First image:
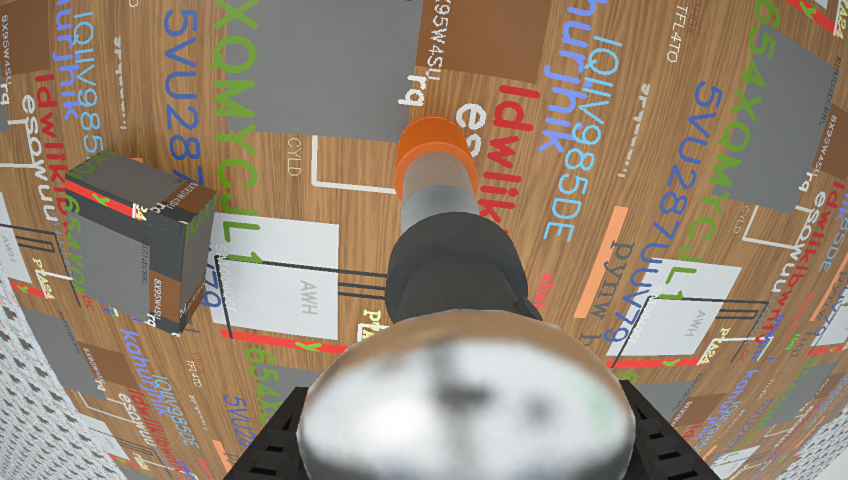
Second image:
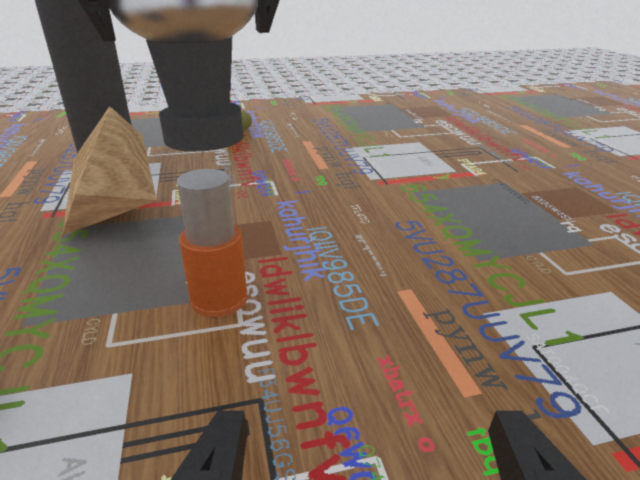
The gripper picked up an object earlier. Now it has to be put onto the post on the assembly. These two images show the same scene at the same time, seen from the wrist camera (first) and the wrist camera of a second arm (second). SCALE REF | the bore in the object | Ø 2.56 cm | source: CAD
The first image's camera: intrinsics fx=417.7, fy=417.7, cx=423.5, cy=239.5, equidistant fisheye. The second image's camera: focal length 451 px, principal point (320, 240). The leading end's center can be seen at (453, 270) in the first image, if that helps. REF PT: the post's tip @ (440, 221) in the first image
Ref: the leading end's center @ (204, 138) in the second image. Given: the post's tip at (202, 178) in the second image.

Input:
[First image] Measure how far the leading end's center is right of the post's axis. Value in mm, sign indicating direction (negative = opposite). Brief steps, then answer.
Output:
Leading end at (453, 270), post at (440, 221)
Gap along the axis ≈ 20.9 mm
Pushed straight on, it lands at (448, 232)
Its miss has a component of 7.0 px right
Scale that way ≈ 3.22 px/mm
Offset = 7.0 / 3.22 = 2.2 mm
Answer: 2.2

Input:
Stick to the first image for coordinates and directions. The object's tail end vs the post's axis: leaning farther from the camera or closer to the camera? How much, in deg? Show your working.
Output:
If it were straight, the object would be seen about 35° from end-on
It's seen about 33° from end-on
Its tail end leans 35 - 33 = 2° closer to the camera, so its leading end points farther from the camera
Answer: 2° closer

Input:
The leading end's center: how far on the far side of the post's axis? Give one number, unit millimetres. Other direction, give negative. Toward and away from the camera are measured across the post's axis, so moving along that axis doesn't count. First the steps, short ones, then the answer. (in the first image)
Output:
The first image: leading end at (453, 270), post at (440, 221)
The second image: leading end at (204, 138), post at (202, 178)
Let g be the gap along the axis, d the offset away from the first image's camera, and s the offset to the right in the first image
s ≈ 2.2 mm
In the first image it looks 13.6 mm out along the axis: 0.46 g + 0.89 d - 0.02 s = 13.6
In the second image it looks 17.8 mm out along the axis: 0.92 g - 0.38 d + 0.09 s = 17.8
Solving: g = 21.0 mm, d = 4.5 mm
Answer: 4.5
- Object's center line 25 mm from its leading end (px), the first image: (460, 332)
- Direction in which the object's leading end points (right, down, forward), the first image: [0.00, -0.48, 0.88]
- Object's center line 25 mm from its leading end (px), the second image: (196, 81)
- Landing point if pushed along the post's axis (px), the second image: (210, 181)
